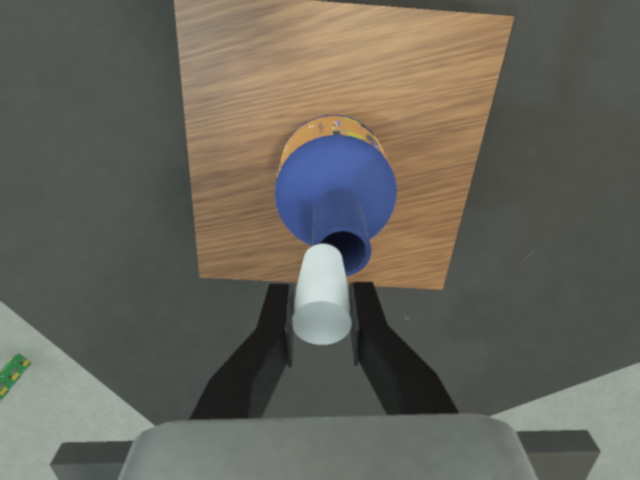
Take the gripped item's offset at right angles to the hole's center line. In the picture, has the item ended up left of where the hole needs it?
Yes
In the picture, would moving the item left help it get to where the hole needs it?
No
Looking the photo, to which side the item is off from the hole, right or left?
Left
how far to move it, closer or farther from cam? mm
closer, 2.6 mm
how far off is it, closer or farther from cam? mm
farther, 2.6 mm
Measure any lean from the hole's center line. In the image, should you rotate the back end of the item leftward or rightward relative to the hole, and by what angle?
Rightward, 2°
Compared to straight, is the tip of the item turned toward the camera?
Yes
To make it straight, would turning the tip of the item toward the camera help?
No
